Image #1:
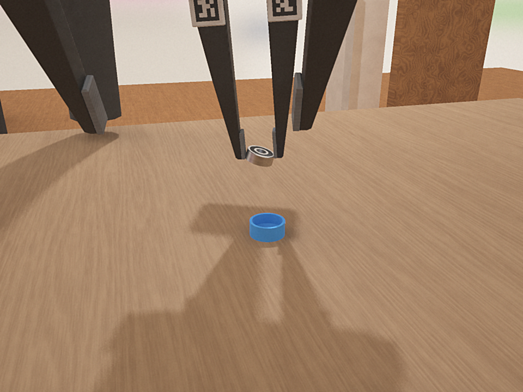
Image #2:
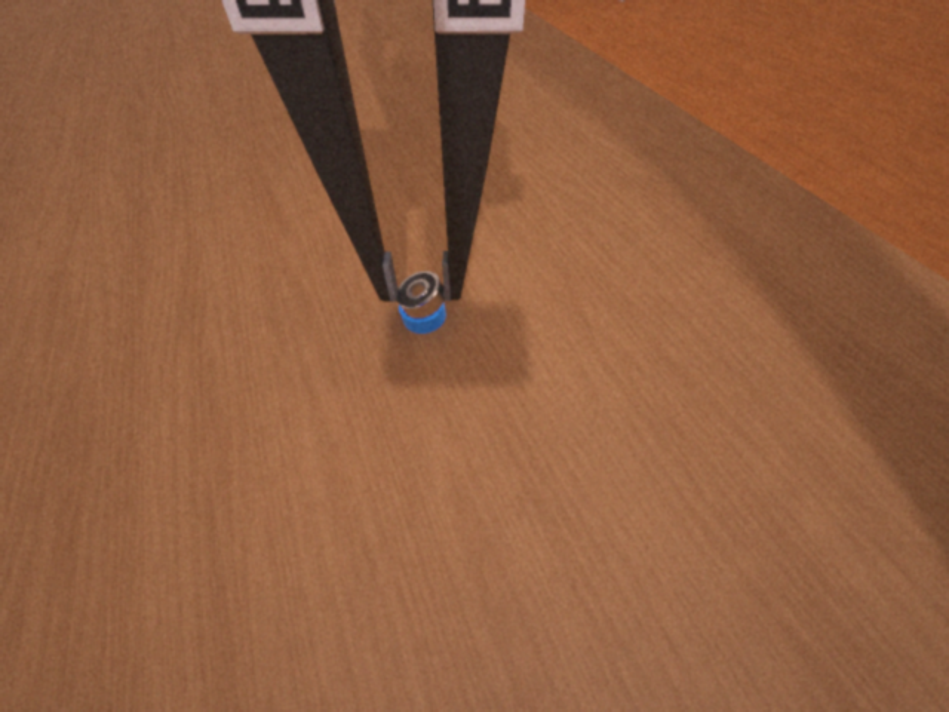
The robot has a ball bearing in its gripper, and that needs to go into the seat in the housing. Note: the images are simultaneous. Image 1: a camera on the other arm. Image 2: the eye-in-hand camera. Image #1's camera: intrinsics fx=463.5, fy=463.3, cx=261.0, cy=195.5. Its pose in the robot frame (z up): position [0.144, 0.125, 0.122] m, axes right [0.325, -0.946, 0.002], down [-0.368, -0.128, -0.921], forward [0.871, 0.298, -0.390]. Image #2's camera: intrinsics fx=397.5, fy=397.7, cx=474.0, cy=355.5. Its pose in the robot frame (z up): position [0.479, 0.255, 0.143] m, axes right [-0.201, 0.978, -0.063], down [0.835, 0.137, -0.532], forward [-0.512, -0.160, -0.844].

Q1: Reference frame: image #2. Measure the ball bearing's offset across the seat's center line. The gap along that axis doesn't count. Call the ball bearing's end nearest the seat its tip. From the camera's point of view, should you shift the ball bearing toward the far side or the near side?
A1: The far side
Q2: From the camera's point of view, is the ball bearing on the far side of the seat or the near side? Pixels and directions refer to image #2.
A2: The near side
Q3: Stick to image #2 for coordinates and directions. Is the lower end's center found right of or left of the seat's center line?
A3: right
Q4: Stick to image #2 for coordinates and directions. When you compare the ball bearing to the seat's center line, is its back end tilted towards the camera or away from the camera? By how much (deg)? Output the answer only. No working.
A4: 5° away
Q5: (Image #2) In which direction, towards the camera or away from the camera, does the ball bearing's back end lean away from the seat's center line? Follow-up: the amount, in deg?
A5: 5° away
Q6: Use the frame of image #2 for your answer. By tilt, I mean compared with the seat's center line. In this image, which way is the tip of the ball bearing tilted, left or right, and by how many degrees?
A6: Right, 15 degrees
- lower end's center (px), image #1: [258, 160]
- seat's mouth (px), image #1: [267, 220]
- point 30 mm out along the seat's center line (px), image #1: [267, 171]
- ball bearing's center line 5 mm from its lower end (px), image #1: [260, 152]
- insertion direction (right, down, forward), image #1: [0.00, 0.92, 0.39]
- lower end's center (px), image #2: [424, 299]
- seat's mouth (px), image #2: [421, 304]
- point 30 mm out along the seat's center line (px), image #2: [407, 254]
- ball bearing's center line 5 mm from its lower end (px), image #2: [418, 290]
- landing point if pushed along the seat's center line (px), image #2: [436, 343]
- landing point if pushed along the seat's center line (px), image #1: [258, 204]
